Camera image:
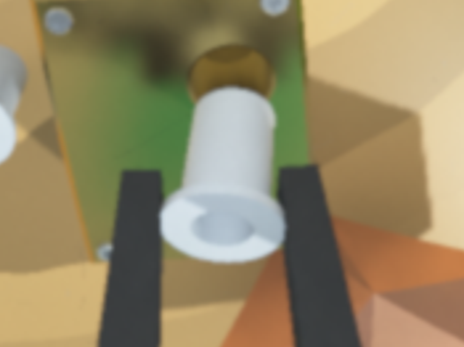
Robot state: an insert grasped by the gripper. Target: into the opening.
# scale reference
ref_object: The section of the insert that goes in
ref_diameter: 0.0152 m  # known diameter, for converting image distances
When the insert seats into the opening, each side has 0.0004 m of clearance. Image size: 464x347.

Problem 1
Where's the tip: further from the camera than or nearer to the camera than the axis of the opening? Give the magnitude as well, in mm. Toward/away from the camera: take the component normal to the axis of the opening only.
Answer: further, 4.3 mm

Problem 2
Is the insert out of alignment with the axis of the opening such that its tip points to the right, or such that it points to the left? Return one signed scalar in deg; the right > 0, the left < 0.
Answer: 8

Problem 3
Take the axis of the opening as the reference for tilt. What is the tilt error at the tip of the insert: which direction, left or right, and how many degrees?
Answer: Right, 8°

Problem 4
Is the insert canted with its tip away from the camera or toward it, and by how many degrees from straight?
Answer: Tip toward the camera, 13°

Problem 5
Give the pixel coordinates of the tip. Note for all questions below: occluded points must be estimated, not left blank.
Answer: [234, 116]

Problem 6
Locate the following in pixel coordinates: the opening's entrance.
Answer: [231, 82]

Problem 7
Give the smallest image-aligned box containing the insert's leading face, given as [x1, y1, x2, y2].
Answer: [194, 89, 274, 142]

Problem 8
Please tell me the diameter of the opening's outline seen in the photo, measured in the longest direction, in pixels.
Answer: 82 px

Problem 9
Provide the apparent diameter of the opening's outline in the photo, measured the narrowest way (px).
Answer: 68 px

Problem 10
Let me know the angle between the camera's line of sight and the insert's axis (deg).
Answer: 46°

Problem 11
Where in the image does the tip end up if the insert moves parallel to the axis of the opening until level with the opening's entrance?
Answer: [232, 100]
